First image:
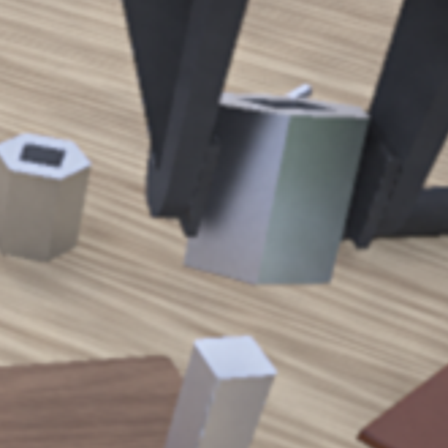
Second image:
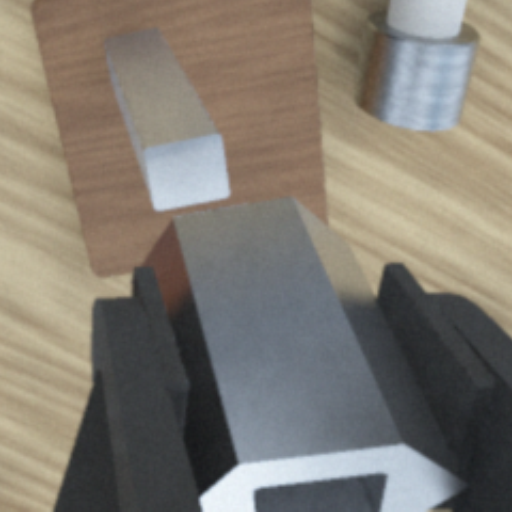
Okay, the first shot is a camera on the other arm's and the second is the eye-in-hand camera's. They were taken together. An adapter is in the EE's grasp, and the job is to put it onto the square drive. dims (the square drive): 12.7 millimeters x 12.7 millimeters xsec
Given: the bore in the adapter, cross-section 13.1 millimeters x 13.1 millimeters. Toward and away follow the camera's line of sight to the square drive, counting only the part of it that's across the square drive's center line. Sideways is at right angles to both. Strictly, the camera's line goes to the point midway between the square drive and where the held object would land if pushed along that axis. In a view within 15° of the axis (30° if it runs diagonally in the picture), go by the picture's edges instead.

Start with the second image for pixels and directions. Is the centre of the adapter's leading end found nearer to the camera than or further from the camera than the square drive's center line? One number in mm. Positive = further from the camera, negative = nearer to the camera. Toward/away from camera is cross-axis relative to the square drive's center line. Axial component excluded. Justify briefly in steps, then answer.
The second image: leading end at (236, 261), square drive at (187, 173)
The first image: leading end at (255, 265), square drive at (234, 356)
Let g be the gap along the axis, d the offset away from the second image's camera, and s the offset to the right in the second image
s ≈ 1.2 mm
In the second image it looks 13.0 mm out along the axis: 0.61 g + 0.79 d - 0.01 s = 13.0
In the first image it looks -1.5 mm across the axis (right is positive): -0.73 d - 0.69 s = -1.5
Solving: g = 20.1 mm, d = 0.9 mm
Answer: 0.9
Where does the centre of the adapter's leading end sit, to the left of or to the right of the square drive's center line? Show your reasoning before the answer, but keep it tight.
Leading end at (236, 261), square drive at (187, 173)
Gap along the axis ≈ 20.1 mm
Pushed straight on, it lands at (196, 174)
Its miss has a component of 7.6 px to the right
Scale that way ≈ 6.12 px/mm
Offset = 7.6 / 6.12 = 1.2 mm
Answer: right
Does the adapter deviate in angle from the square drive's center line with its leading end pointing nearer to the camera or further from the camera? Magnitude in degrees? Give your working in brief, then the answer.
If it were straight, the adapter would be seen about 45° from end-on
It's seen about 60° from end-on
Its tail end leans 60 - 45 = 15° further from the camera, so its leading end points nearer to the camera
Answer: 15° nearer
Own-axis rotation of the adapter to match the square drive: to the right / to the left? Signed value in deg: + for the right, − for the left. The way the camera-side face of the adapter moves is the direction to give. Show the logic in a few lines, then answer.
Across its leading end, its midline runs from (136, 277) to (341, 243)
Matched to the square drive, that would run from (135, 275) to (341, 245)
So it's rolled about 2° to the left
Answer: 2
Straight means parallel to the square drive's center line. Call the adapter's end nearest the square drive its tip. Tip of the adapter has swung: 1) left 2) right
2
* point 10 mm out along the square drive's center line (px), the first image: (248, 313)
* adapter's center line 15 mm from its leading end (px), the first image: (271, 181)
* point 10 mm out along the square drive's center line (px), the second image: (204, 212)
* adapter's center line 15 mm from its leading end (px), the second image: (275, 374)
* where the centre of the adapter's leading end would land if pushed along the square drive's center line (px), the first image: (227, 355)
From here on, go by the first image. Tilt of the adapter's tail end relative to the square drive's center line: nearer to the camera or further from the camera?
further
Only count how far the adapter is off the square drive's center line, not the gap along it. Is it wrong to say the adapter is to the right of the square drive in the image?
Yes
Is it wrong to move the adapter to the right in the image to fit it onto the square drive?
No
